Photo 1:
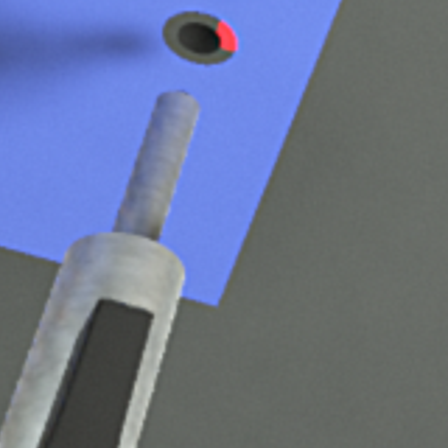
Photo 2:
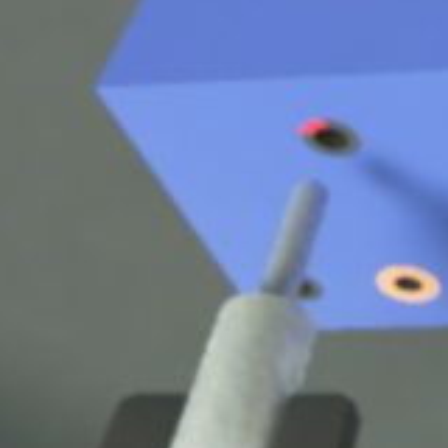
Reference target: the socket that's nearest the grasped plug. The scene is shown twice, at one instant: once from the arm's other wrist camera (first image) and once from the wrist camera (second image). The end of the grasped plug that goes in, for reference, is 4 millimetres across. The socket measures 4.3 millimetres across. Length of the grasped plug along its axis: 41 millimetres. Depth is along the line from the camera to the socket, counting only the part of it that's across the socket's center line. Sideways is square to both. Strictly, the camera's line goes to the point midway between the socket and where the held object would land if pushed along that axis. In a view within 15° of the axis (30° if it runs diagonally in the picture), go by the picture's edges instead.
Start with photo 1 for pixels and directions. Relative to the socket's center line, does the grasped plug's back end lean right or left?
right
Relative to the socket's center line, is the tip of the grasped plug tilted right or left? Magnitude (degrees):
left, 3°
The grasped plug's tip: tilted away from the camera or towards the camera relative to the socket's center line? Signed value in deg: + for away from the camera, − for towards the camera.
-2
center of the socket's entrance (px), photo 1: (199, 38)
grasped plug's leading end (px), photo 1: (179, 100)
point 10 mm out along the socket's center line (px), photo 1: (167, 115)
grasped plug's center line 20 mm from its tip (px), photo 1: (118, 287)
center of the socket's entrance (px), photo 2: (331, 138)
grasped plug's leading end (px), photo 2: (313, 188)
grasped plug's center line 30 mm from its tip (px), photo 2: (235, 425)
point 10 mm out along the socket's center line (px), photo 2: (307, 206)
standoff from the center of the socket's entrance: 8 mm
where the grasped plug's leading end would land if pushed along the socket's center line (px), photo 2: (331, 136)
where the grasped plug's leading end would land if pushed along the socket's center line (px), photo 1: (203, 41)
